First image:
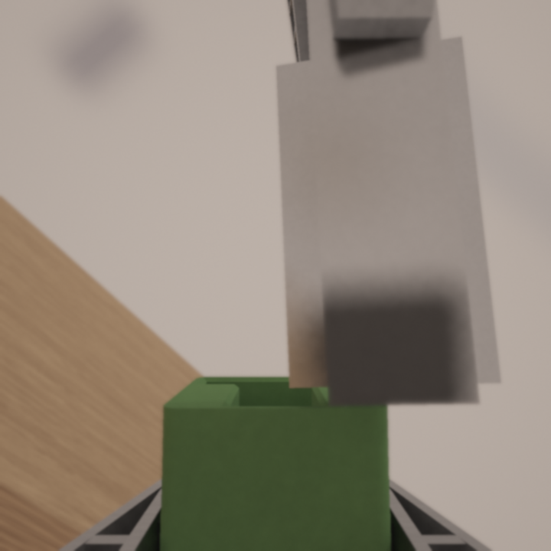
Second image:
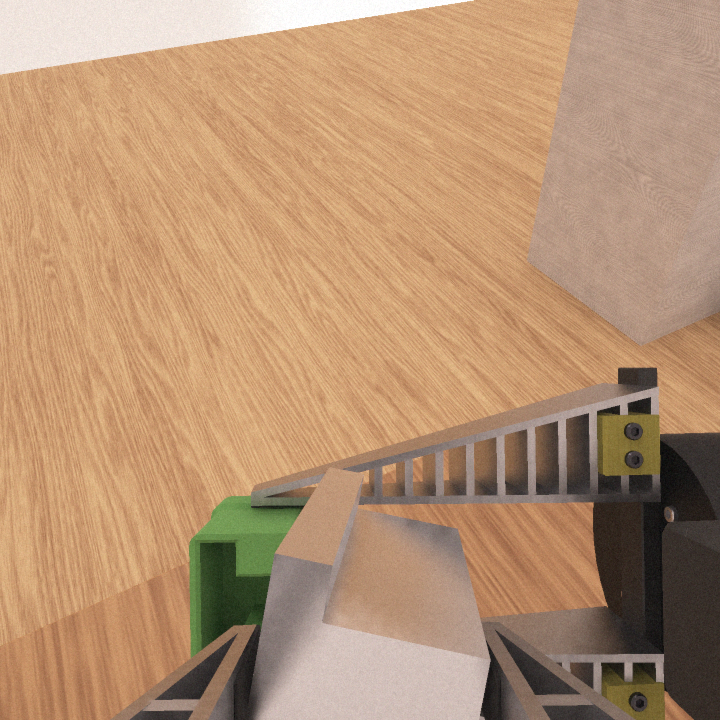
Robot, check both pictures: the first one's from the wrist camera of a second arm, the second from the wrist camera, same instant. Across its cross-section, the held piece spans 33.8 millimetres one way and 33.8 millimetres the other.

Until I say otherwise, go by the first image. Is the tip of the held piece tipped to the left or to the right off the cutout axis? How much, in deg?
Right, 3 degrees
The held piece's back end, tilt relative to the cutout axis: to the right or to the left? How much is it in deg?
Left, 3 degrees
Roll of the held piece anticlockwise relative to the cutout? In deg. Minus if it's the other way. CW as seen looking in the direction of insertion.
-11
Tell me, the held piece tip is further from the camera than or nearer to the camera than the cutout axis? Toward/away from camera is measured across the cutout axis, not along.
Nearer
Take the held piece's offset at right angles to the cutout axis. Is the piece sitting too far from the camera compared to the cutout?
No
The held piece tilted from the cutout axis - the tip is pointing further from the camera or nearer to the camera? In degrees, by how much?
Nearer, 4 degrees
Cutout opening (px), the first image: (275,389)
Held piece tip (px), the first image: (393,390)
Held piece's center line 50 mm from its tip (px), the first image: (369,77)
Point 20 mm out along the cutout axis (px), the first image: (275,294)
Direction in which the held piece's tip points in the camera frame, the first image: [0.04, 0.99, -0.16]
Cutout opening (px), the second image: (266,610)
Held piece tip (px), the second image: (384,546)
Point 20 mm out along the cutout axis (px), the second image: (251,647)
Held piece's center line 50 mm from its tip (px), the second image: (370,651)
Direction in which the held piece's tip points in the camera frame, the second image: [0.08, -0.03, 1.00]
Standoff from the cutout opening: 5 mm
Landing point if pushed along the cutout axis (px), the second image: (383,540)
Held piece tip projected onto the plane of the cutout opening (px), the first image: (394,423)
